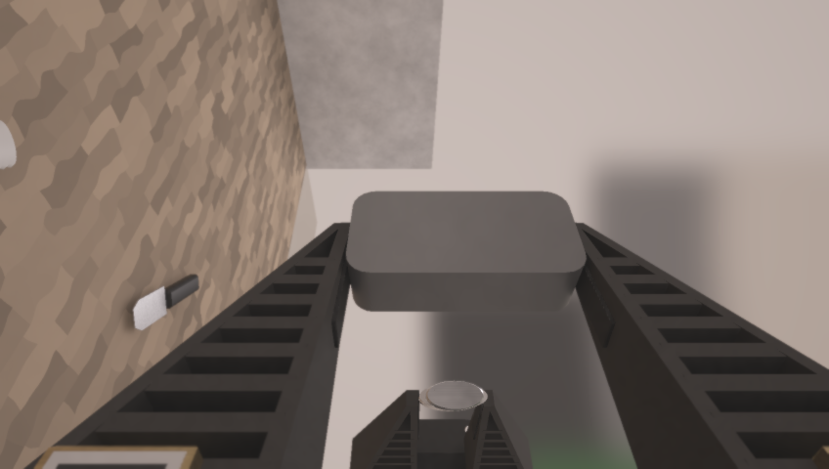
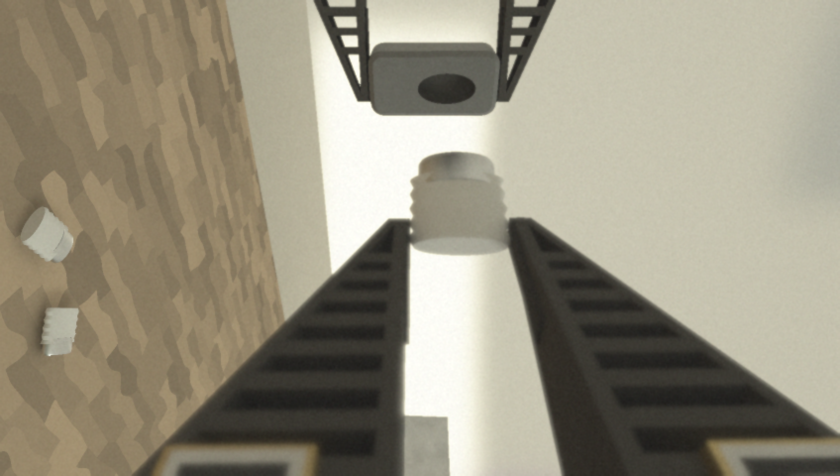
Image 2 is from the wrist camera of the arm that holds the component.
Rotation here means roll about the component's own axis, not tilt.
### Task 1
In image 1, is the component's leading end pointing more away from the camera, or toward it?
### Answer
Toward
